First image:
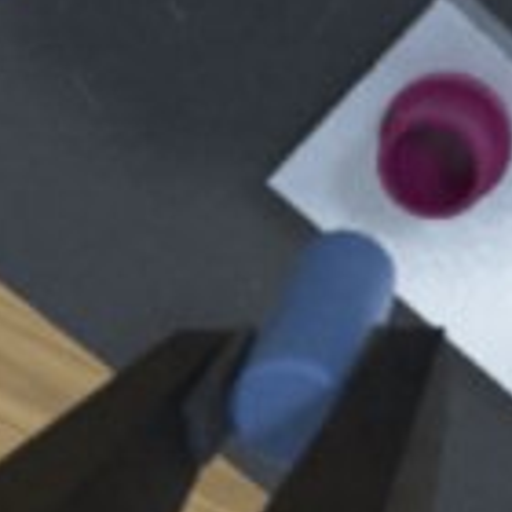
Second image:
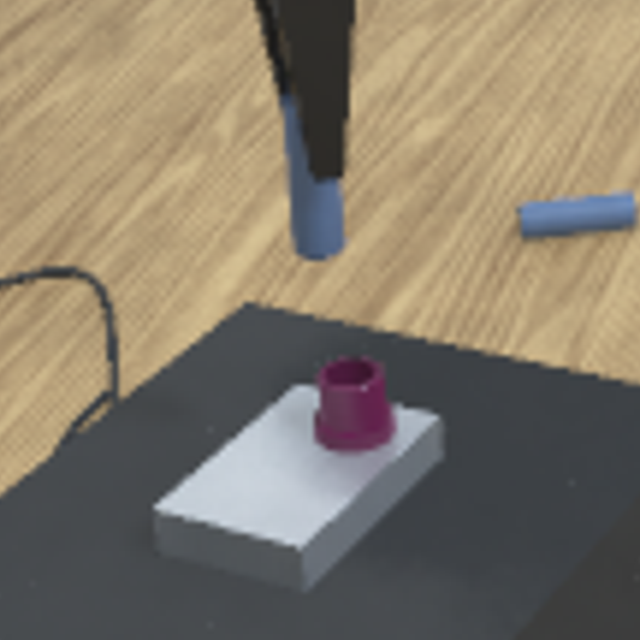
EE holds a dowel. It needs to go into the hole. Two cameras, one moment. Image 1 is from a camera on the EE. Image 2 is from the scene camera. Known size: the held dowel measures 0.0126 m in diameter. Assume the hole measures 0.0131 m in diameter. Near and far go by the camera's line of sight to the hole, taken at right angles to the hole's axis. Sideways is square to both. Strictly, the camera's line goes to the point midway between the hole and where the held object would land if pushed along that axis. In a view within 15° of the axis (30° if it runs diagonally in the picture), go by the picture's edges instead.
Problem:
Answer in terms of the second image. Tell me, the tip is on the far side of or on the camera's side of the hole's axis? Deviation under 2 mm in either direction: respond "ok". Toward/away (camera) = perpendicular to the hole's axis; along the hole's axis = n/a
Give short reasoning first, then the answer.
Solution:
The second image: tip at [319, 249], hole at [350, 372]
The first image: tip at [347, 273], hole at [431, 168]
Let g be the gap along the axis, d the offset away from the second image's camera, and s the offset to the right in the second image
s ≈ -4.6 mm
In the second image it looks 29.3 mm out along the axis: 0.88 g + 0.48 d = 29.3
In the first image it looks -3.1 mm across the axis (right is positive): -0.94 d - 0.33 s = -3.1
Solving: g = 30.6 mm, d = 4.9 mm
So: Far side

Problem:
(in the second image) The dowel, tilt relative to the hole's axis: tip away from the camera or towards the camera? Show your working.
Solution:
If it were straight, the dowel would be seen about 64° from end-on
It's seen about 61° from end-on
Its tail end leans 64 - 61 = 3° towards the camera, so its tip points away from the camera
So: Away
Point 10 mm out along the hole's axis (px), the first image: [419, 192]
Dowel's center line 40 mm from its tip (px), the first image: [289, 416]
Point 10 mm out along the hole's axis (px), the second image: [346, 335]
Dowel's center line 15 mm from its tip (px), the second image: [315, 192]
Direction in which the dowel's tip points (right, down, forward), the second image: [0.05, 0.94, 0.35]
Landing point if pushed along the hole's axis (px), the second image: [330, 365]
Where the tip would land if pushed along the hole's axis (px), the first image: [394, 192]
